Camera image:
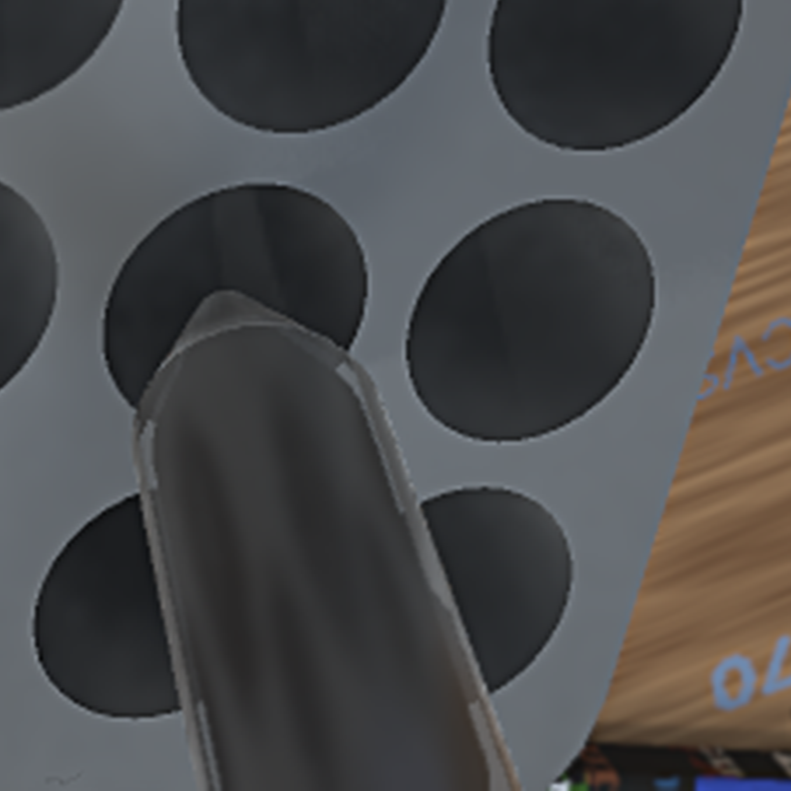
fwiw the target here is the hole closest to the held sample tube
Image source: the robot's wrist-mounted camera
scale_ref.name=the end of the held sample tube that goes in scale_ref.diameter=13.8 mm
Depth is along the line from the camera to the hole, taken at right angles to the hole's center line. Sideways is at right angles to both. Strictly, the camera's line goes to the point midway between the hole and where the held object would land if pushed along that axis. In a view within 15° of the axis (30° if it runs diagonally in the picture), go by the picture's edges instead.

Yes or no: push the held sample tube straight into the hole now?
No. Swing the held sample tube's back end 12° right and 9° to the far side, pivoting on its tip. Then push it straight in.

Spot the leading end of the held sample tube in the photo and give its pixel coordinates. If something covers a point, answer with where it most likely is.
(225, 316)

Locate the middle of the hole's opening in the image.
(236, 311)

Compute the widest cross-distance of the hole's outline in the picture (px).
283 px

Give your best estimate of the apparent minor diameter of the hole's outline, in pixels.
228 px

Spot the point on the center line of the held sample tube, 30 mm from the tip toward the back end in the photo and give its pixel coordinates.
(315, 644)

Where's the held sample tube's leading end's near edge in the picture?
(209, 295)

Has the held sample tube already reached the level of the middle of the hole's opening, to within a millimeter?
Yes

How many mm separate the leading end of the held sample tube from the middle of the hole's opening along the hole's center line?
0.6 mm

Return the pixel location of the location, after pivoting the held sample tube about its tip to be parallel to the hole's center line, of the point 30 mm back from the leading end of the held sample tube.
(467, 632)

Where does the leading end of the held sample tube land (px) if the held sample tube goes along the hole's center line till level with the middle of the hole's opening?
(221, 311)

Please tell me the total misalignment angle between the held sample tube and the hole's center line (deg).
14°
